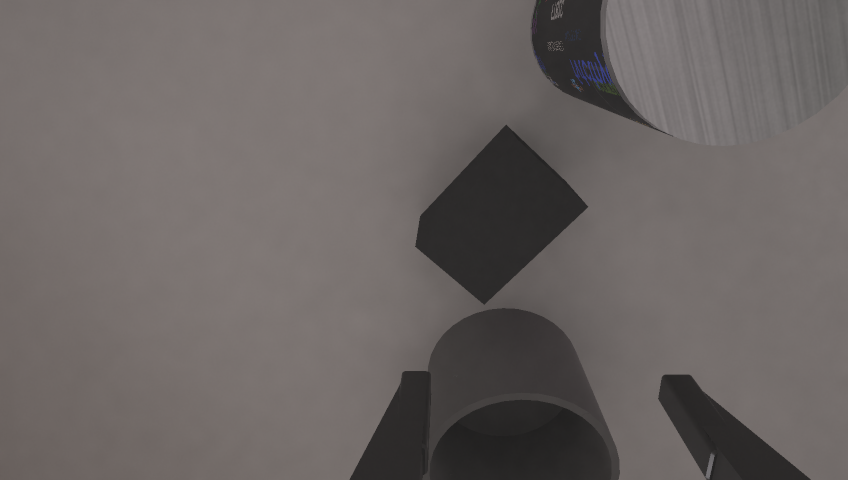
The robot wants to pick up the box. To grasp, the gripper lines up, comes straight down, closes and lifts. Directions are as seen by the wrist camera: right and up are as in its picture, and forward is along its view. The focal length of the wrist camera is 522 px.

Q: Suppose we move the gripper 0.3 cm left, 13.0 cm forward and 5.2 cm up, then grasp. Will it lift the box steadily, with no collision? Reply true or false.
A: false

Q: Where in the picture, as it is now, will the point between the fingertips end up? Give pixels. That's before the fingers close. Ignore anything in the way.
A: (477, 206)

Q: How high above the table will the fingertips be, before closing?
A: 1.2 cm
